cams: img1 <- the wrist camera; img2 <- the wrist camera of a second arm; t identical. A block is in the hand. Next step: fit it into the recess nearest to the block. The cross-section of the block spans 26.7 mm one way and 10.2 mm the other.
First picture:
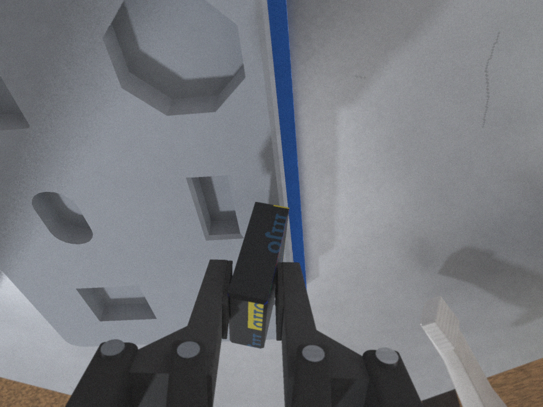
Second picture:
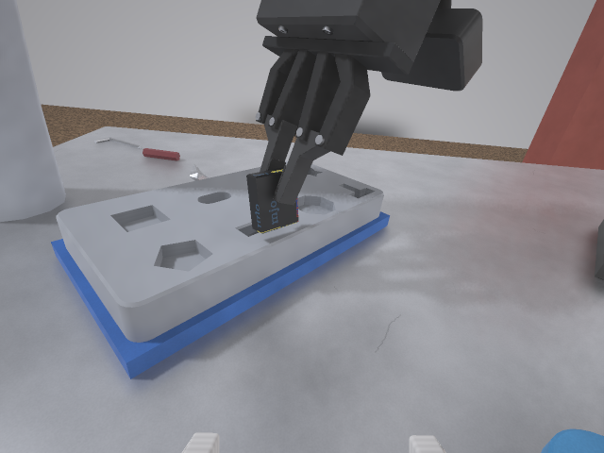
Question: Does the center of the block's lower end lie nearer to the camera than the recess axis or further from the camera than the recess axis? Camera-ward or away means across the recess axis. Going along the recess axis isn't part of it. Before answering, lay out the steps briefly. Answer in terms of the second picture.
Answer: The second picture: leading end at [276, 226], recess at [260, 225]
The first picture: leading end at [270, 231], recess at [217, 210]
Let g be the gap along the axis, d the offset away from the second picture's camera, and s the offset to the right in the second picture
s ≈ 9.9 mm
In the second picture it looks -0.4 mm out along the axis: 0.87 g + 0.49 d - 0.01 s = -0.4
In the first picture it looks 17.6 mm across the axis (right is positive): -0.89 d + 0.45 s = 17.6
Solving: g = 8.0 mm, d = -14.8 mm
Answer: Nearer

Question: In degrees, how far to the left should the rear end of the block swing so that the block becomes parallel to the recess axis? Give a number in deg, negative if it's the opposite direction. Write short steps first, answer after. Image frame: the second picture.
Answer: Leading end at [276, 226]
30 mm back along its center line: [272, 177]
If it were straight, that would be at [279, 179]
The difference has a component of 7.0 px to the left
At about 1.8 px/mm, that's 7.0 / 1.8 = 3.9 mm
Its rear end leans asin(3.9 / 30) = 7° that way, so its leading end points to the right
Answer: -7

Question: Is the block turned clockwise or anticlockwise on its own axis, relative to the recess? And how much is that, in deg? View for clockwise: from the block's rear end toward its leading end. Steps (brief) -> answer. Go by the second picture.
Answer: Across its leading end, its midline runs from [258, 231] to [292, 220]
Matched to the recess, that would run from [260, 232] to [290, 220]
So it's rolled about 8° clockwise
Answer: Clockwise, 8 degrees

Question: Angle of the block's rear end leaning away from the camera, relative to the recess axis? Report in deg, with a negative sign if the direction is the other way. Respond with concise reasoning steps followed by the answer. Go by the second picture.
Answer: Leading end at [276, 226]
30 mm back along its center line: [272, 177]
If it were straight, that would be at [279, 179]
The difference has a component of 2.6 px further from the camera
At about 0.63 px/mm, that's 2.6 / 0.63 = 4.1 mm
Its rear end leans asin(4.1 / 30) = 8° that way, so its leading end points nearer to the camera
Answer: 8

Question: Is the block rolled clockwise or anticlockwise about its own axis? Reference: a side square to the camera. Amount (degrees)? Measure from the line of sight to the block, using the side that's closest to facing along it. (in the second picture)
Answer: Anticlockwise, 32 degrees
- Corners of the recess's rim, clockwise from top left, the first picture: [190, 180], [226, 178], [240, 236], [208, 238]
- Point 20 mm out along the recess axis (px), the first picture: [210, 258]
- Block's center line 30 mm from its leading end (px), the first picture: [249, 314]
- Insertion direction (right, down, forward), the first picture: [0.01, -0.71, 0.70]
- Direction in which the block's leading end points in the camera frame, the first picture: [0.19, -0.72, 0.67]
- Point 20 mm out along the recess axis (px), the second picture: [261, 197]
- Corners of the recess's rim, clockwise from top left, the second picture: [237, 228], [270, 216], [281, 222], [248, 235]
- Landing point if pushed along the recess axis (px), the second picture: [275, 237]
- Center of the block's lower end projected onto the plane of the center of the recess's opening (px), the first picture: [270, 212]
